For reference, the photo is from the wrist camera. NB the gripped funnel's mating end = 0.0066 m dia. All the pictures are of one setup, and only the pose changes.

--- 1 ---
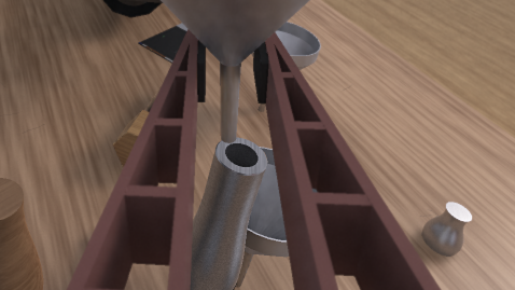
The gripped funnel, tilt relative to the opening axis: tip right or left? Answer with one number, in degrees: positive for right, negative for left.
10.3
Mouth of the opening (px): (241, 154)

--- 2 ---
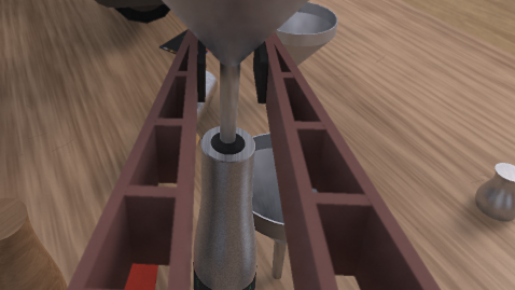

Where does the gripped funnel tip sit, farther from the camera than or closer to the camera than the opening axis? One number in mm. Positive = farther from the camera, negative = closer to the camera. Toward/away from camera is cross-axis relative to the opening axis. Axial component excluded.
2

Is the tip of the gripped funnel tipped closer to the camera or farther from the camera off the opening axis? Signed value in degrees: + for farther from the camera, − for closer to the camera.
-0.5

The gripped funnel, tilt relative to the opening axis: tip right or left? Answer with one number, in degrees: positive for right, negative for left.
-0.3
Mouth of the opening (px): (227, 142)

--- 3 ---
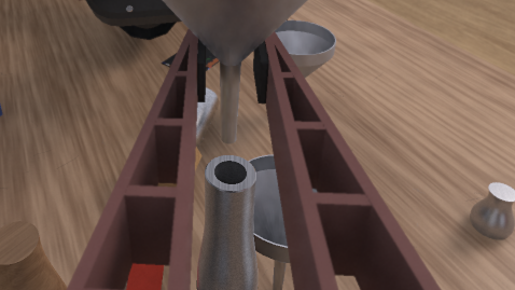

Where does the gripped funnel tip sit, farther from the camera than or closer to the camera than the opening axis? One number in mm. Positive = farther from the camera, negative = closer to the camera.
-1

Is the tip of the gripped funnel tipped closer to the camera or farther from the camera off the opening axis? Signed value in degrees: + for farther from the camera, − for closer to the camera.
-0.1

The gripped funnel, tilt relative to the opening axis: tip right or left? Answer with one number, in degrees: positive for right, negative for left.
0.0
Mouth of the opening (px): (230, 172)
